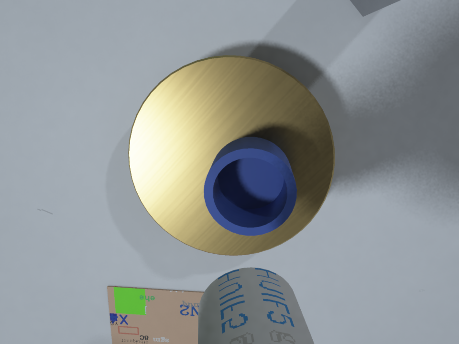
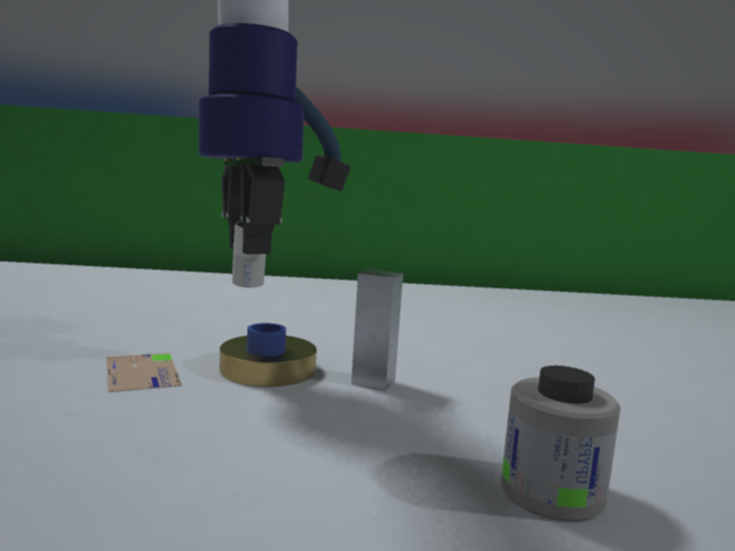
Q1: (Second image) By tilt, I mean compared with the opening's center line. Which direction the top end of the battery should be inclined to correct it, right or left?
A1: It should be inclined to the left.
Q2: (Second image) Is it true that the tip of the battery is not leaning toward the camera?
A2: Yes
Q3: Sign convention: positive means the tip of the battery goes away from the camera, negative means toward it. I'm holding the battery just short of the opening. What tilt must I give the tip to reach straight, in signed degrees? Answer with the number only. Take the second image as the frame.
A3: -8.4
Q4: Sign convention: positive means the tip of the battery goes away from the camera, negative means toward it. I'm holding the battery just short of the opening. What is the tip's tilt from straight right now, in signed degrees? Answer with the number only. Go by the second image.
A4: 8.4
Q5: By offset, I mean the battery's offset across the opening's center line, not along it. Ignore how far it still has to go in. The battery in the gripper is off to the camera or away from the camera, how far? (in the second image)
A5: To the camera, 5 mm.
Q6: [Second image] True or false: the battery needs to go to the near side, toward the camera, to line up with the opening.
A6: False
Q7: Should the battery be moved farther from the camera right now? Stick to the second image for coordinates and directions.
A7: Yes
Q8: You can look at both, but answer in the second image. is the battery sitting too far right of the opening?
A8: no
